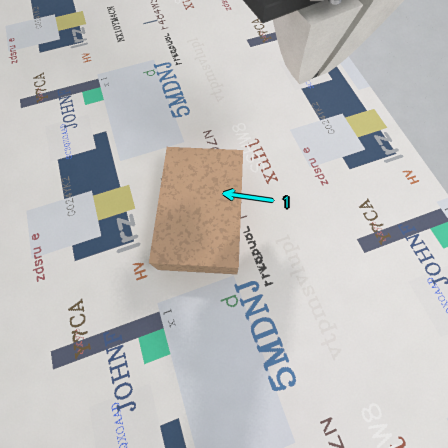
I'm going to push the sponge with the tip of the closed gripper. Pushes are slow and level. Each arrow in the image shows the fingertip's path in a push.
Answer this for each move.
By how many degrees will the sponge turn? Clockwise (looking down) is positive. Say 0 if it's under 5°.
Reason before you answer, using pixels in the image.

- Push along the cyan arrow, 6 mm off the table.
Center of mass: [201, 209]
Path: [272, 200] to [224, 193]
Looking along the push, its line passes 22 mm right of the center of mass.
Pushing on the right turns it counterclockwise.
Answer: -26
